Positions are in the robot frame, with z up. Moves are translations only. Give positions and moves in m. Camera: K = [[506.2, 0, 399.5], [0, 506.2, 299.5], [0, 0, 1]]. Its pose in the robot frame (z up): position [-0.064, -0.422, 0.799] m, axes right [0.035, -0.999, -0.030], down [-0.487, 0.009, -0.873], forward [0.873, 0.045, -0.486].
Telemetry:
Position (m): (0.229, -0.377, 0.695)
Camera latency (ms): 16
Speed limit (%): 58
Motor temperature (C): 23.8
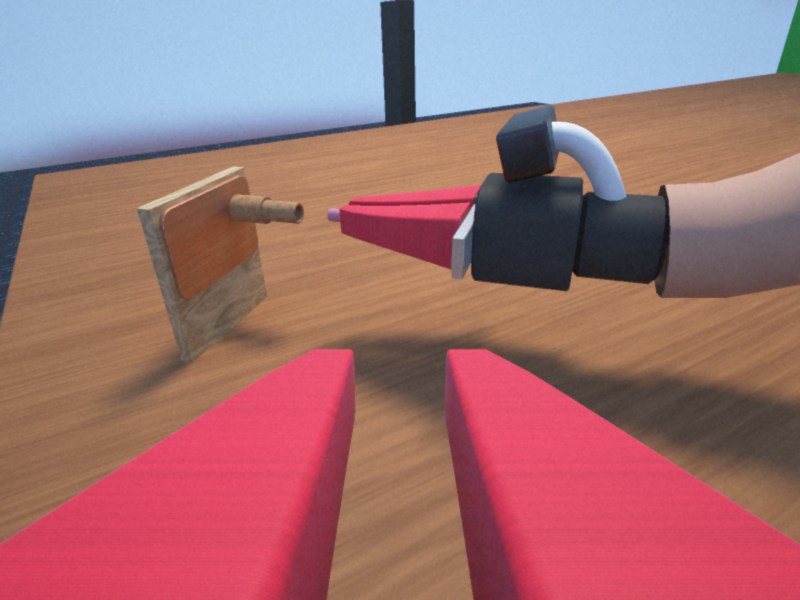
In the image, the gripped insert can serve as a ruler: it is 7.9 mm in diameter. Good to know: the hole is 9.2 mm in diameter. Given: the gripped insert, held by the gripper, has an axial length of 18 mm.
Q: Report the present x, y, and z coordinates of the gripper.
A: (0.229, -0.377, 0.695)

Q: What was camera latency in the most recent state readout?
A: 16 ms
